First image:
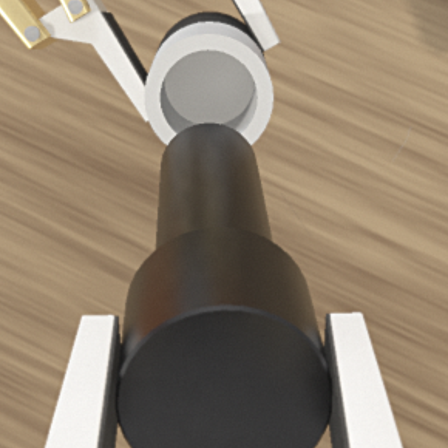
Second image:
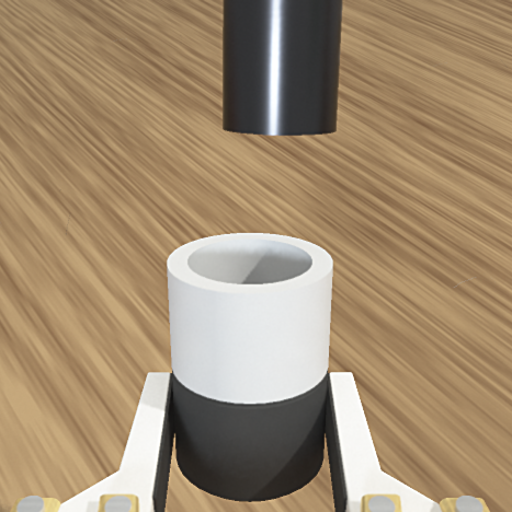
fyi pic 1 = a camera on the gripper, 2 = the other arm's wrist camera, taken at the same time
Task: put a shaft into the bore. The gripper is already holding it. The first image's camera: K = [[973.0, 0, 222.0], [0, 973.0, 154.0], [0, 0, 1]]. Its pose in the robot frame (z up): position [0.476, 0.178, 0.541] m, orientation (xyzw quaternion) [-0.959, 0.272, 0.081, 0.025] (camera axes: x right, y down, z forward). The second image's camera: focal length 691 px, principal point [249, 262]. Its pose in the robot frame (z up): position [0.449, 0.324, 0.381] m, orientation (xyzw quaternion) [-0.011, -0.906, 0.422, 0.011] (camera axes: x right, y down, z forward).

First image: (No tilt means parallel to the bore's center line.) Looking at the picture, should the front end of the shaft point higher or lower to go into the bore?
lower
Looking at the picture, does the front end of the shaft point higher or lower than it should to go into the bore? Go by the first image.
higher
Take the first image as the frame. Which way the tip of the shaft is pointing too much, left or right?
It points too much to the left.
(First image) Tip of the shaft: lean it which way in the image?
Right
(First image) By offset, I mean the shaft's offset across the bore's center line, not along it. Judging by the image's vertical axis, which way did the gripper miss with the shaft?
Down
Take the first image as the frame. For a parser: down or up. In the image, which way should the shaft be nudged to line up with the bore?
up
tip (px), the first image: [208, 168]
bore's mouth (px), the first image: [208, 98]
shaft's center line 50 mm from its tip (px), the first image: [215, 261]
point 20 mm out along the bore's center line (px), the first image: [208, 115]
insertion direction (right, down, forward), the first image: [0.00, -0.27, 0.96]
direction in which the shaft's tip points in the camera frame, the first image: [-0.04, -0.34, 0.94]
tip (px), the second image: [279, 129]
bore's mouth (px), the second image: [249, 259]
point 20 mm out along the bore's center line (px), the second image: [249, 164]
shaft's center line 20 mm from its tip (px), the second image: [281, 27]
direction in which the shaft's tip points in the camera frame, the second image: [-0.01, 0.96, 0.28]
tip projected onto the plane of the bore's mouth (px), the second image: [277, 242]
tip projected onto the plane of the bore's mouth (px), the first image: [209, 142]
